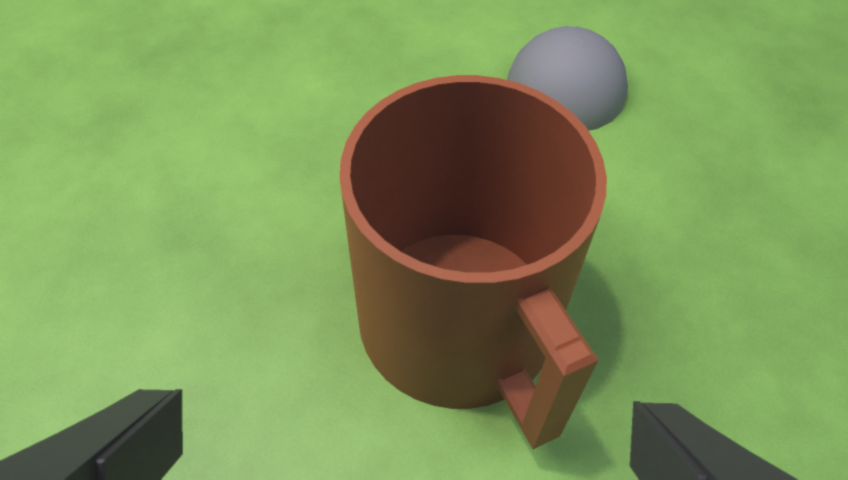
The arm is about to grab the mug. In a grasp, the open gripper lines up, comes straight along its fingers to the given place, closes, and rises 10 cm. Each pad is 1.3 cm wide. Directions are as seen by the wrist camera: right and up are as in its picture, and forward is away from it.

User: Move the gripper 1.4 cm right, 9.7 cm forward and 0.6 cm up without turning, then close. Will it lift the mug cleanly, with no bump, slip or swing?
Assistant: Yes.

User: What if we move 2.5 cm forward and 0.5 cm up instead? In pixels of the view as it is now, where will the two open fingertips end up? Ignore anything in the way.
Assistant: (218, 372) and (600, 382)

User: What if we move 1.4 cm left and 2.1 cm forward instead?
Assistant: (150, 398) and (541, 408)

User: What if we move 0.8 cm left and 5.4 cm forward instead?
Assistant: (221, 371) and (545, 380)
